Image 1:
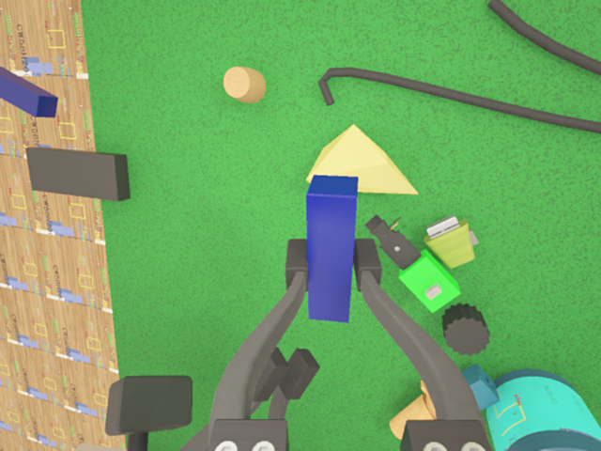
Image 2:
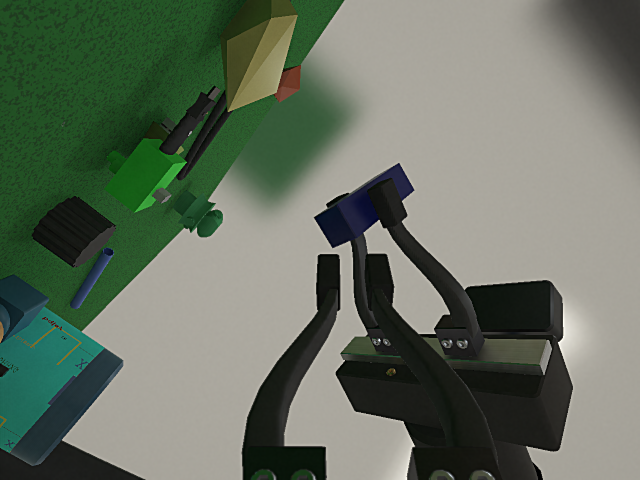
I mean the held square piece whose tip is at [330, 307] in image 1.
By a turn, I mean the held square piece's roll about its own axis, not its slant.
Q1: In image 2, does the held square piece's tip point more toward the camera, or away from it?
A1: toward
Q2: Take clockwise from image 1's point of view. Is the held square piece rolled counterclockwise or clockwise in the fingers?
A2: clockwise
